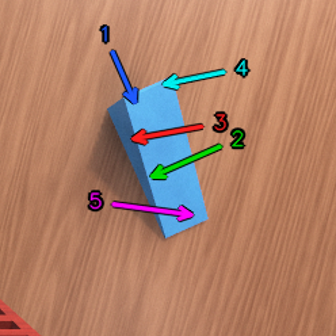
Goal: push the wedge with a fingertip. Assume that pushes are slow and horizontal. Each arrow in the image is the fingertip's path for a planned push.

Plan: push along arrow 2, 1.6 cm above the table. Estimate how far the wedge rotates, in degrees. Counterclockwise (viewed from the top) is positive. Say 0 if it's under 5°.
-39
